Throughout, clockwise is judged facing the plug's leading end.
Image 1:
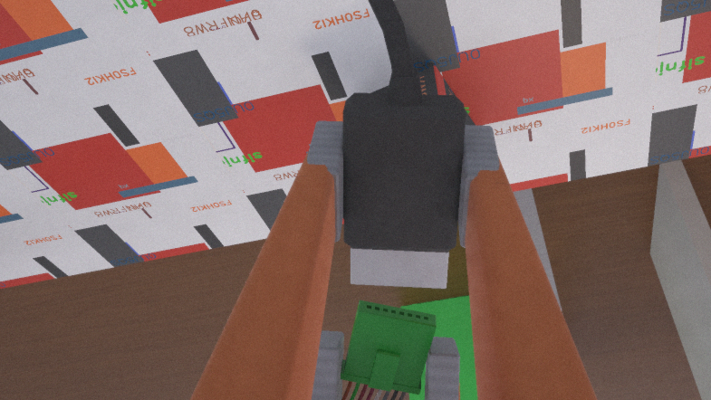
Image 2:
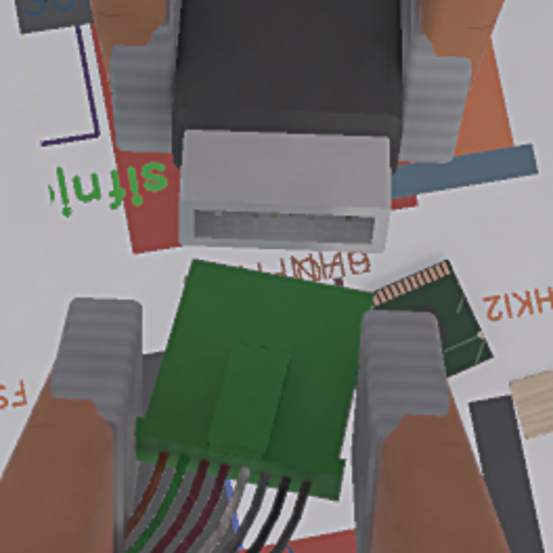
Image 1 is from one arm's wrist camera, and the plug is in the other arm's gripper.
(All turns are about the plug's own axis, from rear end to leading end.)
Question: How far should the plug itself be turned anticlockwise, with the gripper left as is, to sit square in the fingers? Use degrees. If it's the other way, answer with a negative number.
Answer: 0
